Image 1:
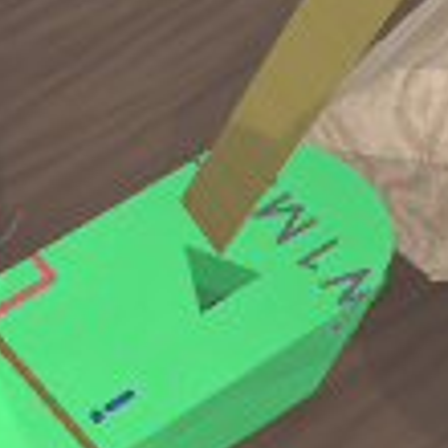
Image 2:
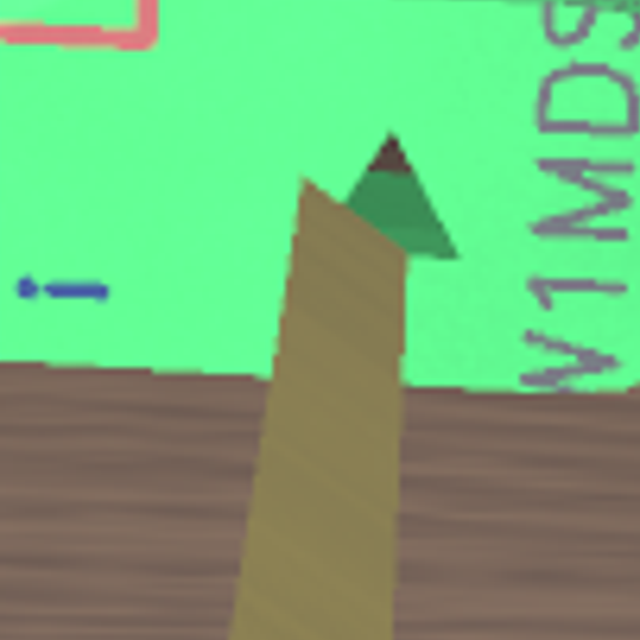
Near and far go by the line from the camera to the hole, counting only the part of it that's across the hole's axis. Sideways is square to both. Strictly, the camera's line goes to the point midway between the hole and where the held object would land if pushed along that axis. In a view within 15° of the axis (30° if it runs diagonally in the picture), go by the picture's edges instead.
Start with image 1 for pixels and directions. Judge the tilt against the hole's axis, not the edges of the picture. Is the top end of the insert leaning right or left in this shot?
Right.
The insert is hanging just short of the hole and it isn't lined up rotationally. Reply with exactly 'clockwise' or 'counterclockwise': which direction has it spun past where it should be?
counterclockwise
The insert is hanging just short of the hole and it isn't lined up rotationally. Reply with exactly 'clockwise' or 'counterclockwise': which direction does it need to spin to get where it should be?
clockwise
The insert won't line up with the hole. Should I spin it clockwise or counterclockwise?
Spin it 24° clockwise.
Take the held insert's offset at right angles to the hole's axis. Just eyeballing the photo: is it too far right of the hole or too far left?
It's too far left.
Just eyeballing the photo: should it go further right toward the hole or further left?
It should go further right.
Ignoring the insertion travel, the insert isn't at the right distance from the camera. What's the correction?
Move it farther from the camera.
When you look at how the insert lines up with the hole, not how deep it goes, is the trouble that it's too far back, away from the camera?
No
